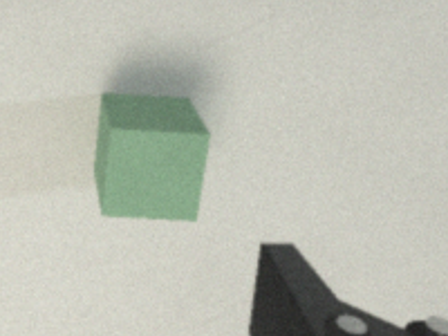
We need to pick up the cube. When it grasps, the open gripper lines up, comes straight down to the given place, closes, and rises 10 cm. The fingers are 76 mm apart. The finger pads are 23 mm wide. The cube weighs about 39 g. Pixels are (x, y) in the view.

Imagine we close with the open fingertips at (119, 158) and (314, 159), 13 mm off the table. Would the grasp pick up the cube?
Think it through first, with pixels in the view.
Way in: a finger hits the cube at (124, 212).
Answer: No
